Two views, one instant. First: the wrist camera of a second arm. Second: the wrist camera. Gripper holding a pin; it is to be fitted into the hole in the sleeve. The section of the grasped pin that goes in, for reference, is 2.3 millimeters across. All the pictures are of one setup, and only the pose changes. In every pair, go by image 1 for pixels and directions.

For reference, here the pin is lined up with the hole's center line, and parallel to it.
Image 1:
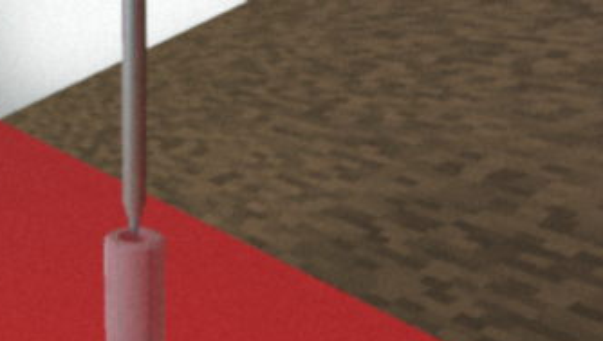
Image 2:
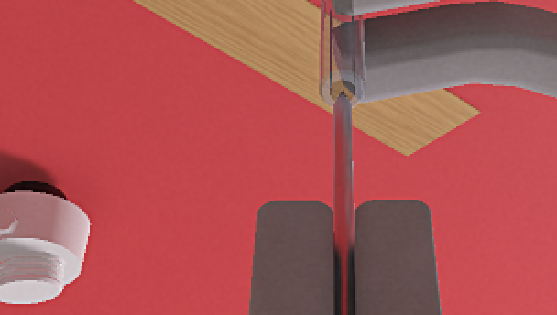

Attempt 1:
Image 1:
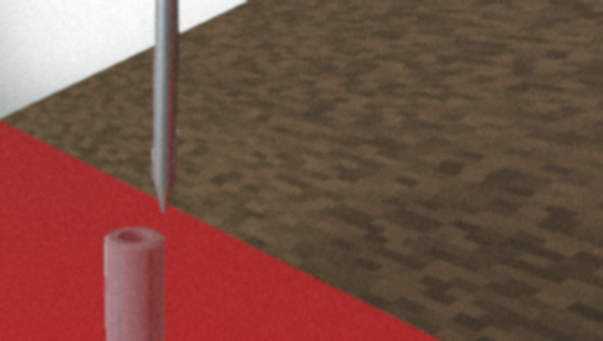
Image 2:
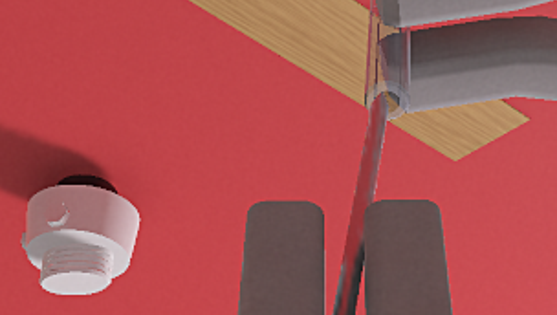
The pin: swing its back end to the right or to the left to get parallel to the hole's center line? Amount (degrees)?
0°
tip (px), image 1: (164,212)
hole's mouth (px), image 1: (134,236)
